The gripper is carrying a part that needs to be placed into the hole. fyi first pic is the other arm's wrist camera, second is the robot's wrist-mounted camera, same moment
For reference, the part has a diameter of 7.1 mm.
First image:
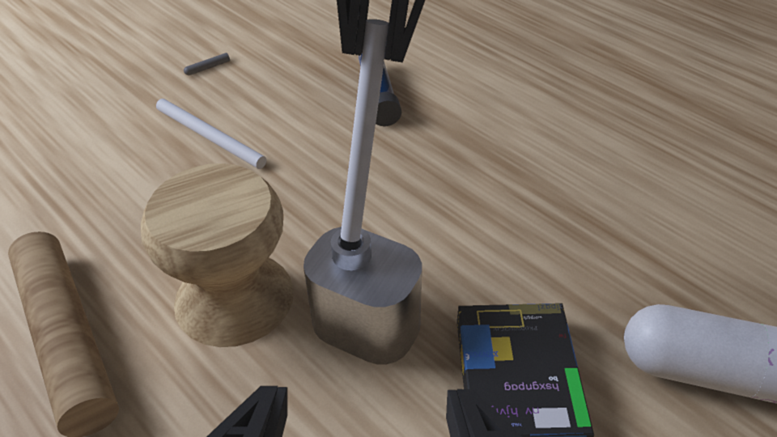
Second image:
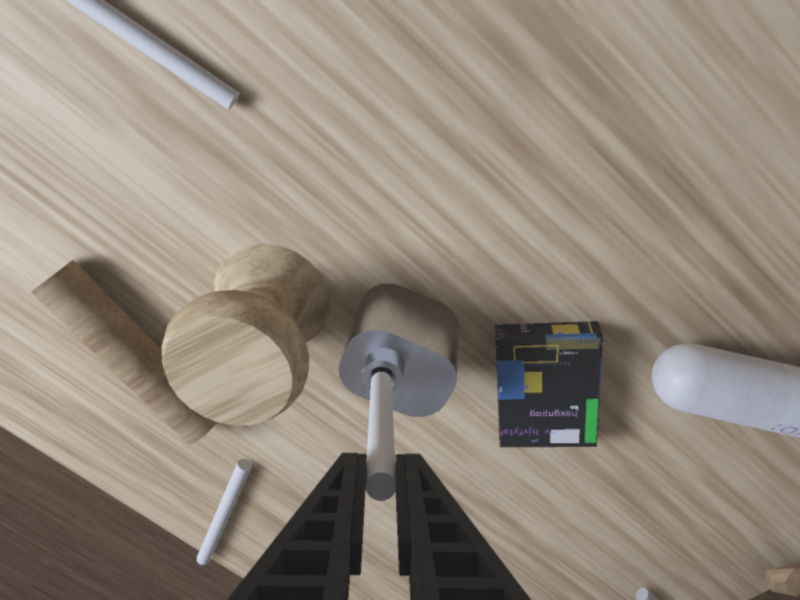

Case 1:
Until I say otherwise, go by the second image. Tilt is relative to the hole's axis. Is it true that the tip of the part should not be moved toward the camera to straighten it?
No

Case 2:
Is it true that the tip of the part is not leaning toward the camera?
Yes

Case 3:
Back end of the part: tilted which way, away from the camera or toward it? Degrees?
Toward the camera, 19°

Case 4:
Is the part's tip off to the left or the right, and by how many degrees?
The left, 4°
